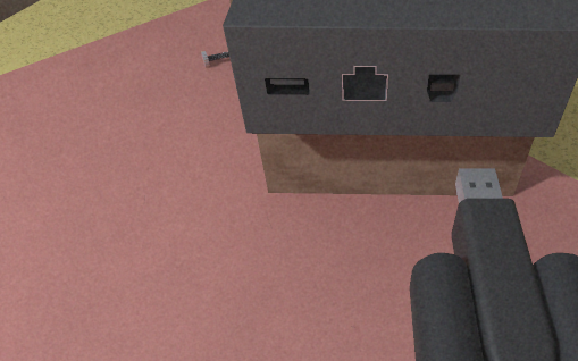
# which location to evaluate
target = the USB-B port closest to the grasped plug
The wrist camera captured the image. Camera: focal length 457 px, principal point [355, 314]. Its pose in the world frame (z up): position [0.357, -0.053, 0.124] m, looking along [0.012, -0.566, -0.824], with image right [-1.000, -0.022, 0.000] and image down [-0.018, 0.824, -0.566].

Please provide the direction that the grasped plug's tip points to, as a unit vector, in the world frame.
[0.02, -1.00, 0.00]
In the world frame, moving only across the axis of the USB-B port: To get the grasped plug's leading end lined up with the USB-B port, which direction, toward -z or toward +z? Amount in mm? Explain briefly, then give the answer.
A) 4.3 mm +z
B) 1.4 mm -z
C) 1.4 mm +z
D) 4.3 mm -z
Move to the right ≈ -3.5 mm, along [-0.95, 0.00, 0.32]
Move away from the viewer ≈ 0.3 mm, along [-0.32, 0.00, -0.95]
z: -3.5 × 0.32 + 0.3 × -0.95 = -1.4 mm
Final answer: B
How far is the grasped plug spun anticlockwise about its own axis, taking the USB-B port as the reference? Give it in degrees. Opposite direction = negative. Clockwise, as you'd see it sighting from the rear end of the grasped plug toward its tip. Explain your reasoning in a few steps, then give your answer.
Across its tip, its midline runs from [455, 181] to [490, 181]
Matched to the USB-B port, that would run from [455, 181] to [490, 181]
So it's rolled about 0°
Final answer: 0
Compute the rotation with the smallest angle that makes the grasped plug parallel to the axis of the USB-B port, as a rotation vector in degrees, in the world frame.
[0, 0, -1]
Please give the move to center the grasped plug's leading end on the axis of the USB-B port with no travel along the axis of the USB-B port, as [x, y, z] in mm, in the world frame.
[3.2, 0.0, -1.4]
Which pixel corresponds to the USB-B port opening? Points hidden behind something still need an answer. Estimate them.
[442, 88]
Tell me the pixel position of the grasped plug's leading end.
[473, 181]
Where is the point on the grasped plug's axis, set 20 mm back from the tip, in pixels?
[487, 245]
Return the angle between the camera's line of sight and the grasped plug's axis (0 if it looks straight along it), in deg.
41
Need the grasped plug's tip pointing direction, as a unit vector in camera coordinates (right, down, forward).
[0.00, -0.82, 0.57]
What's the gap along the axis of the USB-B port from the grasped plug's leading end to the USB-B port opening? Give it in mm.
41.3 mm
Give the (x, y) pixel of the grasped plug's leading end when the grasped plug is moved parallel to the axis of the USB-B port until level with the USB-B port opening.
[454, 83]
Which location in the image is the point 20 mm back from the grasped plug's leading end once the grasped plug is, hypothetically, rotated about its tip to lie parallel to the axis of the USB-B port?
[485, 245]
